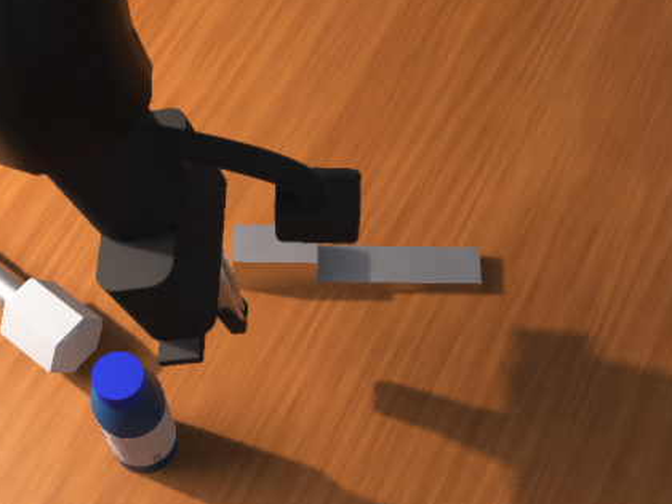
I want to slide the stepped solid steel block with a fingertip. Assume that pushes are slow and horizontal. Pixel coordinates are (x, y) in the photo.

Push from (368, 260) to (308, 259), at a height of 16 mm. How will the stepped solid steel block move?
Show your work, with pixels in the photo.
In the photo, it goes mostly left.
The center of mass is at (323, 261).
The push's line passes through the center of mass.
Pushing left, through the center of mass, slides it with almost no turn.
Answer: It slides along with almost no turn.
